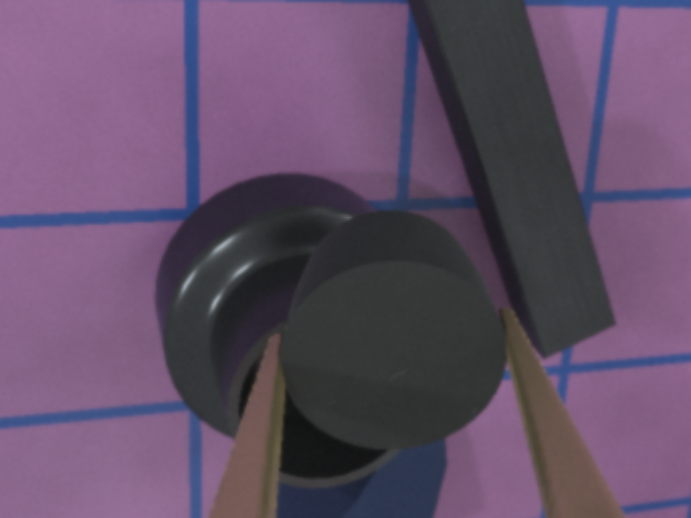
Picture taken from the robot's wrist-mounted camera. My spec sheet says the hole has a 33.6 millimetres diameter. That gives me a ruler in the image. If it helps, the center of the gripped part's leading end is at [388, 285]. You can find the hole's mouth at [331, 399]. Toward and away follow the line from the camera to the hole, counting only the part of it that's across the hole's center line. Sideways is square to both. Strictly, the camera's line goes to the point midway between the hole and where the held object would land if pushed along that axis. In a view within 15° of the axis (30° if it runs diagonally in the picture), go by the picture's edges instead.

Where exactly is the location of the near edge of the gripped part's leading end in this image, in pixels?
[353, 217]
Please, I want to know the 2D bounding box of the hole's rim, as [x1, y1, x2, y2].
[238, 315, 419, 478]
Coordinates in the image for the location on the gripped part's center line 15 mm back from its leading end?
[392, 333]
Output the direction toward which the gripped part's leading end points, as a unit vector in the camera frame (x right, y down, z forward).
[-0.06, -0.47, 0.88]
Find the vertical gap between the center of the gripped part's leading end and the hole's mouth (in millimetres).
3.8
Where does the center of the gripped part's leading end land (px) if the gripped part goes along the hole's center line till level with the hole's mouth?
[382, 276]
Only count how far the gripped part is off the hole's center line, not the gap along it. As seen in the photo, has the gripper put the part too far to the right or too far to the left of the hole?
It has put it too far to the right.
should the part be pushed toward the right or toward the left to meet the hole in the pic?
toward the left
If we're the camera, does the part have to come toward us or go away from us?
away from us
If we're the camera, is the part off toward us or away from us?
toward us
